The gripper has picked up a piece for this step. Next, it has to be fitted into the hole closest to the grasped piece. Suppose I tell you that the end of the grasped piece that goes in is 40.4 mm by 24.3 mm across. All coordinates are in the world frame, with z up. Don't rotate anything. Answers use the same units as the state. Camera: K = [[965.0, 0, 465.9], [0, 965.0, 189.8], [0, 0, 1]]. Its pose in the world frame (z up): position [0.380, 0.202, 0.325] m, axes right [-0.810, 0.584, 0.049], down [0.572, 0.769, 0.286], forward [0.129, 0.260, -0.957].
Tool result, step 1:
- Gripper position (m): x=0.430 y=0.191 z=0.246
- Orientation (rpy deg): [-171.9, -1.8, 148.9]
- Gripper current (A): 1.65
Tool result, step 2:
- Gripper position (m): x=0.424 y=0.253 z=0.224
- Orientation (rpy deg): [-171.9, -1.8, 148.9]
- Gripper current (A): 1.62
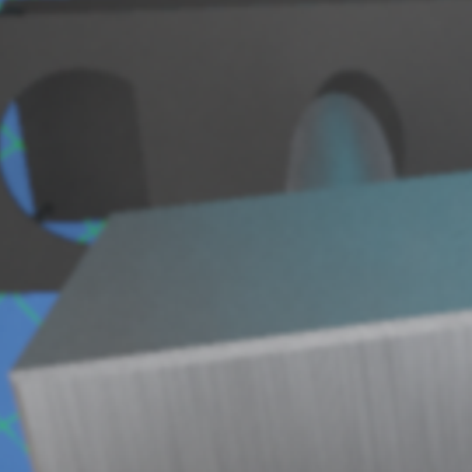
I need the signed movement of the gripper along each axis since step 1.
x=-0.006 y=0.062 z=-0.022
